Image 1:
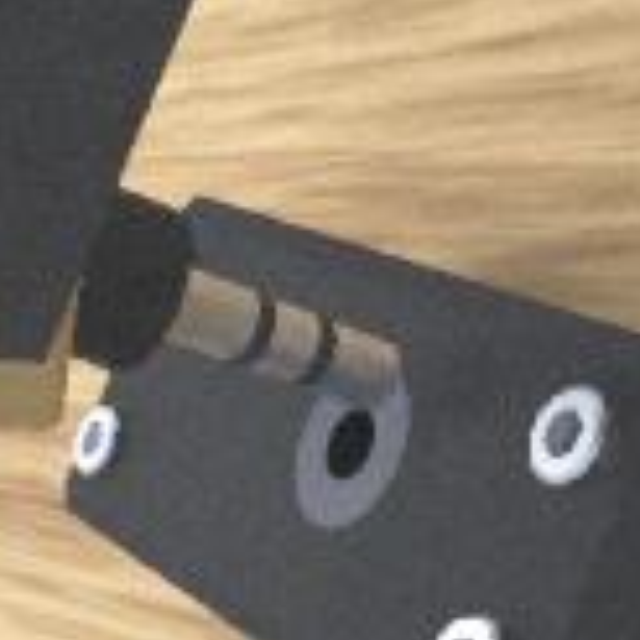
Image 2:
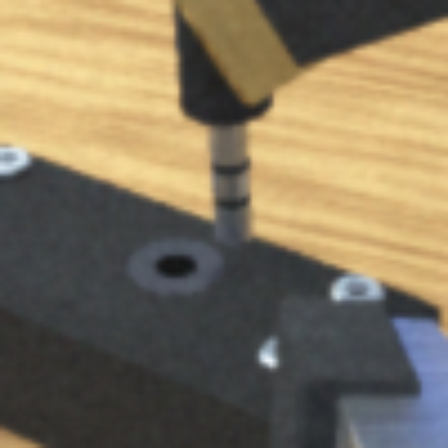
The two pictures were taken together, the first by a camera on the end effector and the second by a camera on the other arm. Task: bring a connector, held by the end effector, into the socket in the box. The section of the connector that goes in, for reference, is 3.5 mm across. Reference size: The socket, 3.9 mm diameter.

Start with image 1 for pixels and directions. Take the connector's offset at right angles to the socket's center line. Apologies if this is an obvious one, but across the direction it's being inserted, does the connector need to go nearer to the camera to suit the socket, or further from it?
further
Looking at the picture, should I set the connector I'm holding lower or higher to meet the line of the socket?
lower
